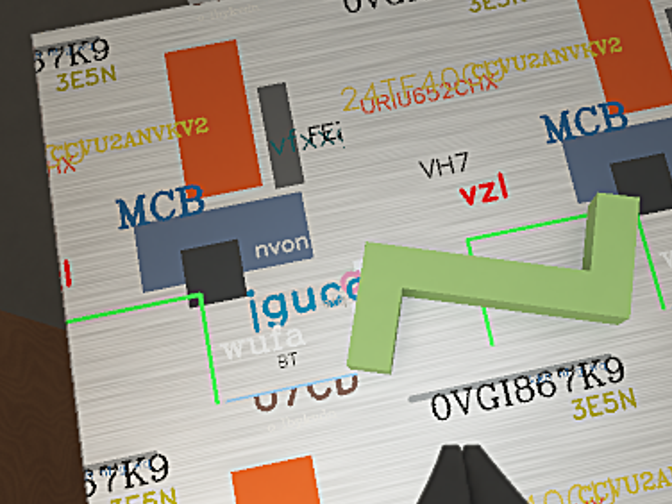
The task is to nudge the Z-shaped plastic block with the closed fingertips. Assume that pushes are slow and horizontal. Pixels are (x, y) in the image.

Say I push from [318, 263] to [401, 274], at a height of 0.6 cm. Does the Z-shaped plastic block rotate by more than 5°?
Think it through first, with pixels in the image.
In the image, it goes mostly right.
The center of mass is at [494, 284].
The push's line passes through the center of mass.
Pushing right, through the center of mass, slides it with almost no turn.
Answer: No.
